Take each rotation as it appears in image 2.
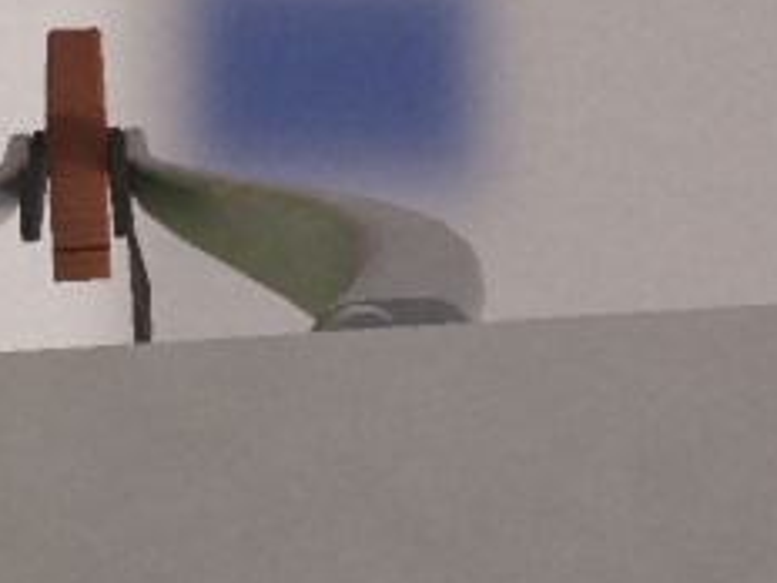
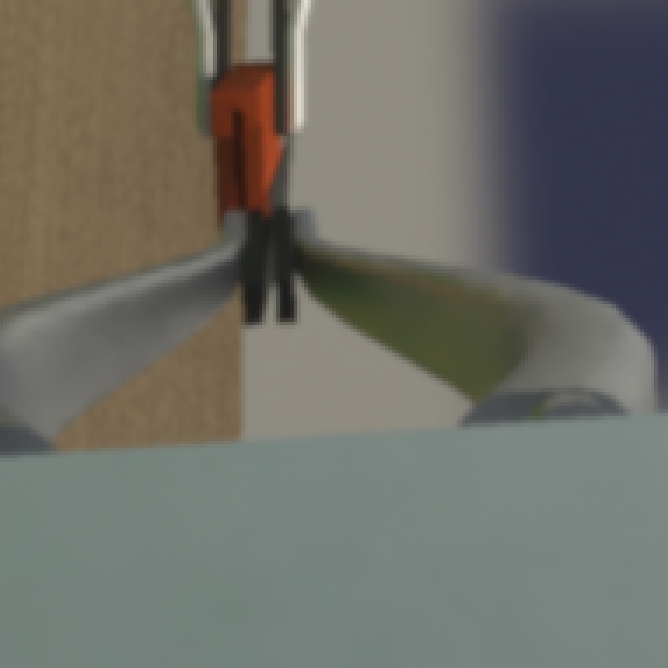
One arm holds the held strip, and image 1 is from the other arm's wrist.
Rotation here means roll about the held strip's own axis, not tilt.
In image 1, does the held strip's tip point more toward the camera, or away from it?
toward

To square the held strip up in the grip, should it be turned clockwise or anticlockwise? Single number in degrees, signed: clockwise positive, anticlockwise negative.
-6

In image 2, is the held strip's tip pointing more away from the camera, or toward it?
away
